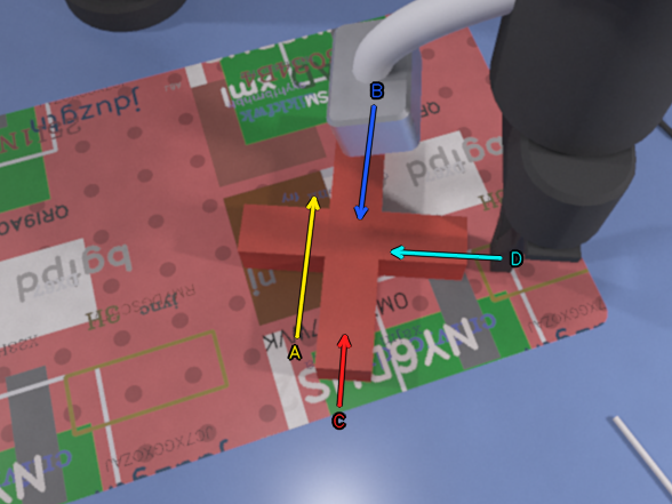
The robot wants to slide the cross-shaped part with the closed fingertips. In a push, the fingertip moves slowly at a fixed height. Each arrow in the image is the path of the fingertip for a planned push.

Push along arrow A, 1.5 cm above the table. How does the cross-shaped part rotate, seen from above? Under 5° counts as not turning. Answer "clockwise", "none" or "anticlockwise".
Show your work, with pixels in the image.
The push goes from [297, 336] to [314, 198].
In the image, it goes mostly up.
The center of mass is at [354, 242].
The push's line passes left of the center of mass.
Pushing up, left of the center of mass, turns it clockwise.
Answer: clockwise
